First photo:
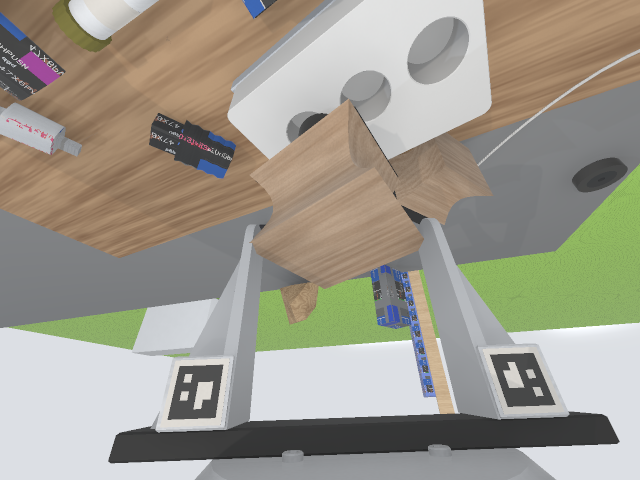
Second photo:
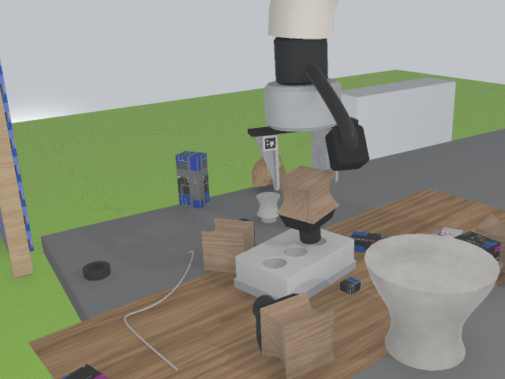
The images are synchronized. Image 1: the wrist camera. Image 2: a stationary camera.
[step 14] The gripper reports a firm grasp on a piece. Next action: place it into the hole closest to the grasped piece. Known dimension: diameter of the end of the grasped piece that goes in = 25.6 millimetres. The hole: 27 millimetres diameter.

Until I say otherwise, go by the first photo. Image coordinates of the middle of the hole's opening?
(309, 133)

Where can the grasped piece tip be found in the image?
(320, 133)

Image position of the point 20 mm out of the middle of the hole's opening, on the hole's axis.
(309, 155)

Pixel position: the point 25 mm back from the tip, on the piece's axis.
(325, 159)

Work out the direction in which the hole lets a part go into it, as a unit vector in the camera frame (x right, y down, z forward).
[-0.02, -0.84, 0.54]

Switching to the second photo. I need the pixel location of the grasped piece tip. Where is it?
(310, 239)

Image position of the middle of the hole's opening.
(314, 240)

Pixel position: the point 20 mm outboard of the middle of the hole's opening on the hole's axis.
(314, 225)

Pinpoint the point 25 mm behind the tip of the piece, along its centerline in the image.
(309, 220)

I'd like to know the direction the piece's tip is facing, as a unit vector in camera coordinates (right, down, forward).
[0.11, 0.91, 0.39]

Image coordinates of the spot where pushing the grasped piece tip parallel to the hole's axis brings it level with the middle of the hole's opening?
(310, 242)

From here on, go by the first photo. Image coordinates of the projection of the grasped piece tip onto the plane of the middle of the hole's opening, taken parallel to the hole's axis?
(320, 129)

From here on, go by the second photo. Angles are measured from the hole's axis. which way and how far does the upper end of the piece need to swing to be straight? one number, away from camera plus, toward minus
+5°

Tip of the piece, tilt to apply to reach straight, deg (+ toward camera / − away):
5°

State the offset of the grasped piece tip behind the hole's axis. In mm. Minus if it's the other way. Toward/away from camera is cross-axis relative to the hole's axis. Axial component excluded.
-5

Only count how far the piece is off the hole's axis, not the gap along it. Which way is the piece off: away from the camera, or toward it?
toward

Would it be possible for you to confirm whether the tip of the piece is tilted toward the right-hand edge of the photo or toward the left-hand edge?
It is tilted toward the right-hand edge.

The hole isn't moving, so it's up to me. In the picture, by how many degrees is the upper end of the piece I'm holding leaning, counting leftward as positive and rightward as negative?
4°
